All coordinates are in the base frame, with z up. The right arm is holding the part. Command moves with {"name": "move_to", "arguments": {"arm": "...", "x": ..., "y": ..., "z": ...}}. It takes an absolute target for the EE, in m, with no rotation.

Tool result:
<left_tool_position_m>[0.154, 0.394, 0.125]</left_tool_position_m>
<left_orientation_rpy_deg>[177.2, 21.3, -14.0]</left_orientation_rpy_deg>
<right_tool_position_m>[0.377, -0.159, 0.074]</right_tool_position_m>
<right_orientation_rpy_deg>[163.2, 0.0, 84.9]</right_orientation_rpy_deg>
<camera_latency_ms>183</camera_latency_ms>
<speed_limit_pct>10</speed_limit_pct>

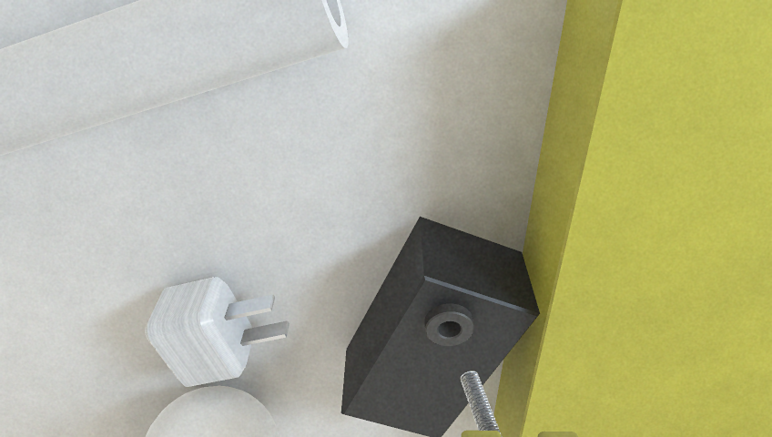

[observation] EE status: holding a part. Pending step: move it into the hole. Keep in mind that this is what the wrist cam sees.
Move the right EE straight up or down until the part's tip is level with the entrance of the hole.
{"name": "move_to", "arguments": {"arm": "right", "x": 0.377, "y": -0.159, "z": 0.058}}
